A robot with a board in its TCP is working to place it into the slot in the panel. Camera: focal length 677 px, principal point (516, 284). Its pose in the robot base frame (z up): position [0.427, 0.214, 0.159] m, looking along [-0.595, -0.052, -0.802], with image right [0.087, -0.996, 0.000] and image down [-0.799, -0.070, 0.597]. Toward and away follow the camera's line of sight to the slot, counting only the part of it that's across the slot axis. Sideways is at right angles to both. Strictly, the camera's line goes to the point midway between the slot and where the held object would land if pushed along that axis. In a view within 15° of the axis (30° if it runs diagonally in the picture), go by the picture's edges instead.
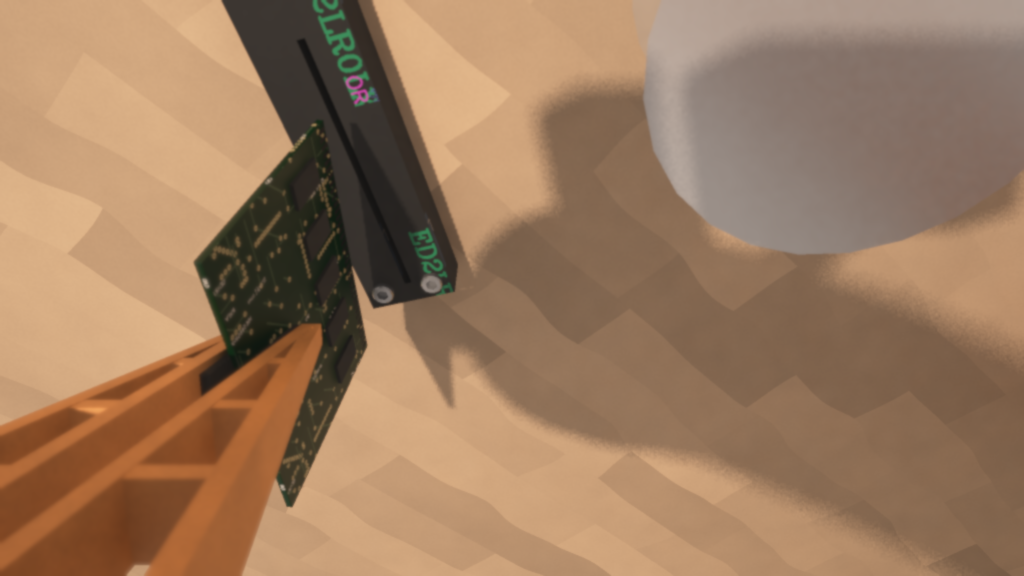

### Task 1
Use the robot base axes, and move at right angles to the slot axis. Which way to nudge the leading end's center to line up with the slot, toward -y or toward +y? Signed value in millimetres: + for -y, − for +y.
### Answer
2.9
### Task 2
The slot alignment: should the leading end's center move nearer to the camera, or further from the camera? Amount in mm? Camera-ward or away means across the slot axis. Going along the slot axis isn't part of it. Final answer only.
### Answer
nearer, 16.2 mm
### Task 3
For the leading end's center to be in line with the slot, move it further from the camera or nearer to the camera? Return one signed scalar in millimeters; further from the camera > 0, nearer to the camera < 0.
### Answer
-16.2
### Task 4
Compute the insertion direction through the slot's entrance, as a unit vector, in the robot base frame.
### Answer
[0.00, 0.00, -1.00]
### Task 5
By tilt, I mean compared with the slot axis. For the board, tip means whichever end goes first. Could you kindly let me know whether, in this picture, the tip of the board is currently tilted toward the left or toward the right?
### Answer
The tip is tilted toward the right.
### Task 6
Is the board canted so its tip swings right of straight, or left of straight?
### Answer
Right
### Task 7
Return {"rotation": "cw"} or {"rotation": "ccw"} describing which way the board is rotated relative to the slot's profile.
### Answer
{"rotation": "cw"}
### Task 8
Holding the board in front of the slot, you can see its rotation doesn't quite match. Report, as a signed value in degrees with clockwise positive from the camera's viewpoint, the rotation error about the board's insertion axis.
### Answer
+15 degrees
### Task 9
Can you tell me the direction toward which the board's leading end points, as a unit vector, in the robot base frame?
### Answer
[0.06, -0.15, -0.99]
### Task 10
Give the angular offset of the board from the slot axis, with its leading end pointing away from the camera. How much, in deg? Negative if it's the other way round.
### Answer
-6
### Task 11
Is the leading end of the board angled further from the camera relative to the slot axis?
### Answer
no
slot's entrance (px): (360, 175)
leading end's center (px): (345, 246)
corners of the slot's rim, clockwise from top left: (298, 44), (306, 42), (410, 279), (403, 281)
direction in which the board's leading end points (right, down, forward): [0.15, -0.62, 0.77]
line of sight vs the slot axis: 30°
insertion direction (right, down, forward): [0.00, -0.60, 0.80]
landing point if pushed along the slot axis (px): (353, 225)
